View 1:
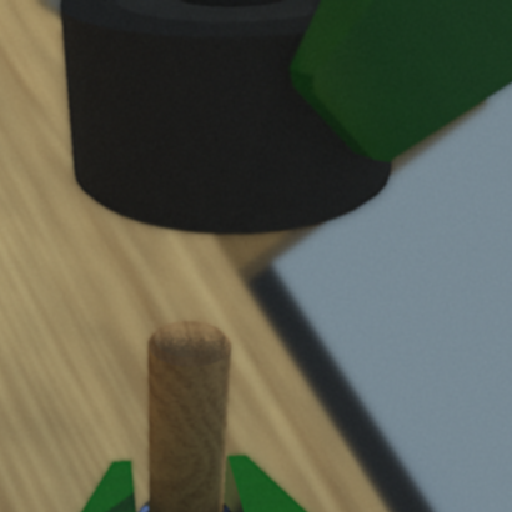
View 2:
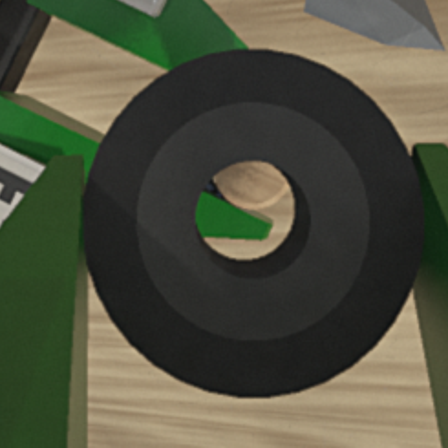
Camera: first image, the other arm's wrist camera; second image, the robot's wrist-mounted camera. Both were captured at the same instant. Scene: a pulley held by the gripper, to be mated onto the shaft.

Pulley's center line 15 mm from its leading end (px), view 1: [233, 12]
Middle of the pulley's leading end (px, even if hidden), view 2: [243, 207]
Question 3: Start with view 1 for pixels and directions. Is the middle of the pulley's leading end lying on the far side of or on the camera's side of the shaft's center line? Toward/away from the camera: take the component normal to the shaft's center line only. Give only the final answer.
Camera's side
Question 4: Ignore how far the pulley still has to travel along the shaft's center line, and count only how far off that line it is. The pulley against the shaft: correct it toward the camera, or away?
away
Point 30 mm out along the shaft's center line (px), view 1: [196, 68]
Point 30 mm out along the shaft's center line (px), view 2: [278, 192]
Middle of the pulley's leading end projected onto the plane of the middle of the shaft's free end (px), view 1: [220, 343]
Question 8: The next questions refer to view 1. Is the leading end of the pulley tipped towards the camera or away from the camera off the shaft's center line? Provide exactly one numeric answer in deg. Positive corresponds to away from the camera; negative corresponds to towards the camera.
+2
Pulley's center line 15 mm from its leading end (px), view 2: [252, 218]
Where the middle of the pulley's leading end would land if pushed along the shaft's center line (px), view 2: [231, 189]
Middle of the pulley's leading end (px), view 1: [228, 170]
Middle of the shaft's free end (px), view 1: [189, 338]
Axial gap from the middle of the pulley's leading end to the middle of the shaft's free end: 20 mm
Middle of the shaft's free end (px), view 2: [253, 169]
